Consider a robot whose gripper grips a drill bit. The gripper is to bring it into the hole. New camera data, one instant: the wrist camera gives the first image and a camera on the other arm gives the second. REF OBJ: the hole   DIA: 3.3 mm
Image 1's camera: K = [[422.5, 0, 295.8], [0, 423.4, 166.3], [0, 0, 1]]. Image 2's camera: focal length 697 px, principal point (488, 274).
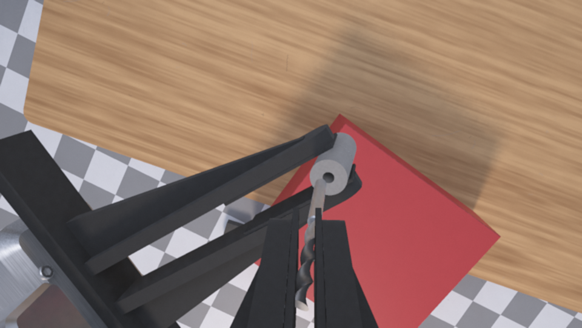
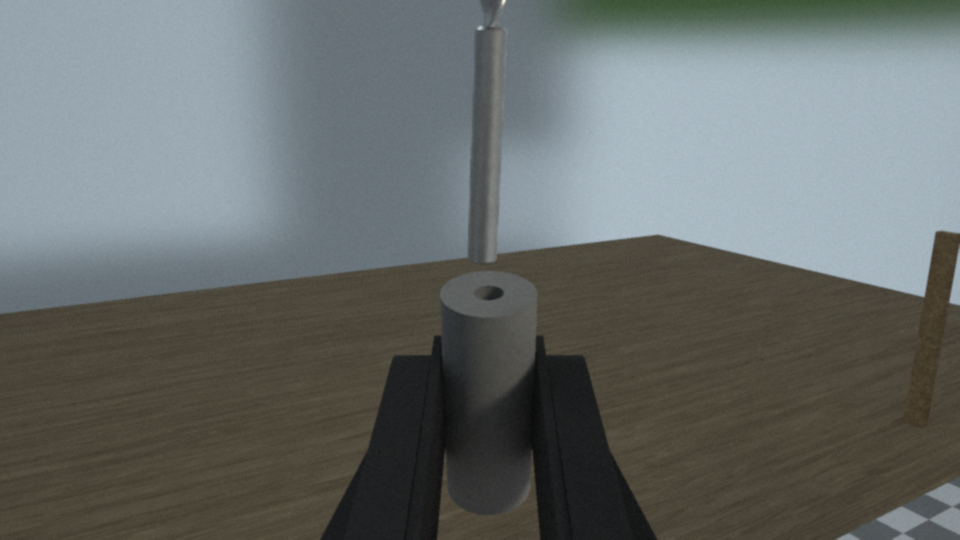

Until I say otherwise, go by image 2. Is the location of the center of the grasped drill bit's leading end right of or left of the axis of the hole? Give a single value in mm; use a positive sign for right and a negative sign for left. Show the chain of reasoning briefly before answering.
Leading end at (481, 260), hole at (488, 292)
Gap along the axis ≈ 4.5 mm
Pushed straight in, it lands at (482, 298)
Its miss has a component of 6.6 px left
Scale that way ≈ 9.33 px/mm
Offset = 6.6 / 9.33 = 0.7 mm
Answer: -0.7
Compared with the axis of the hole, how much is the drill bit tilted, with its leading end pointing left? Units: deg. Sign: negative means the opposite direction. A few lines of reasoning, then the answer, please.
Leading end at (481, 260)
20 mm back along its center line: (489, 58)
If it were straight, that would be at (480, 61)
The difference has a component of 8.8 px right
At about 10.89 px/mm, that's 8.8 / 10.89 = 0.8 mm
Its rear end leans asin(0.8 / 20) = 2° that way, so its leading end points left
Answer: 2
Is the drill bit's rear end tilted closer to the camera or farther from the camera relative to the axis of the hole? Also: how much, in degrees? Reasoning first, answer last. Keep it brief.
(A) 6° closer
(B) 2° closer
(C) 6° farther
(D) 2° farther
Leading end at (481, 260)
20 mm back along its center line: (489, 58)
If it were straight, that would be at (480, 61)
The difference has a component of 3.8 px farther from the camera
At about 1.94 px/mm, that's 3.8 / 1.94 = 2.0 mm
Its rear end leans asin(2.0 / 20) = 6° that way, so its leading end points closer to the camera
Answer: C
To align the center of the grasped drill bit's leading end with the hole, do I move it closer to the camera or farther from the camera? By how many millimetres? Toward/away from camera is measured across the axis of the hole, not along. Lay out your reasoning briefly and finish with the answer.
Image 2: leading end at (481, 260), hole at (488, 292)
Image 1: leading end at (320, 183), hole at (328, 177)
Let g be the gap along the axis, d the offset away from image 2's camera, and s the offset to the right in image 2
s ≈ -0.7 mm
In image 2 it looks 3.4 mm out along the axis: 0.88 g + 0.48 d = 3.4
In image 1 it looks 2.2 mm out along the axis: 0.4 g - 0.72 d + 0.57 s = 2.2
Solving: g = 4.5 mm, d = -1.1 mm
Answer: farther, 1.1 mm
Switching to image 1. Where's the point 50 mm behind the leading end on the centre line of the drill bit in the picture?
(300, 302)
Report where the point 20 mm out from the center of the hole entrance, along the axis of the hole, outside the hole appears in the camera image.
(315, 209)
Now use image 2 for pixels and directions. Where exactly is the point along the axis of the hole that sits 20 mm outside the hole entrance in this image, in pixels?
(488, 107)
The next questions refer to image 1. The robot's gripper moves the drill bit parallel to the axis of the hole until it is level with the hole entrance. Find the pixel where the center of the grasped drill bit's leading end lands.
(323, 177)
